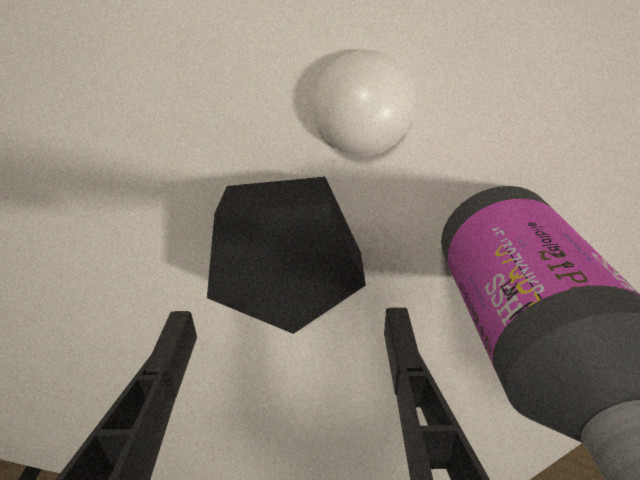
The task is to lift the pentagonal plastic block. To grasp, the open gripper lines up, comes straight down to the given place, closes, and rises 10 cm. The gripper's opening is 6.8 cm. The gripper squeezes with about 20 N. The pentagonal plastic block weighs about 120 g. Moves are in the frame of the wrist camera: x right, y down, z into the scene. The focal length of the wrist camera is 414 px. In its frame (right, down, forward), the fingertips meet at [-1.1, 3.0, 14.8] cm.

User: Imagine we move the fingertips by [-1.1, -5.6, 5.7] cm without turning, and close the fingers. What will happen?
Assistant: It's held firmly, and lifts cleanly.

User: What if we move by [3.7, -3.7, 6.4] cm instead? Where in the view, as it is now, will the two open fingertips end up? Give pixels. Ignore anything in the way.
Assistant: [304, 227] and [437, 225]

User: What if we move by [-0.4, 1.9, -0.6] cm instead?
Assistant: [179, 382] and [377, 379]
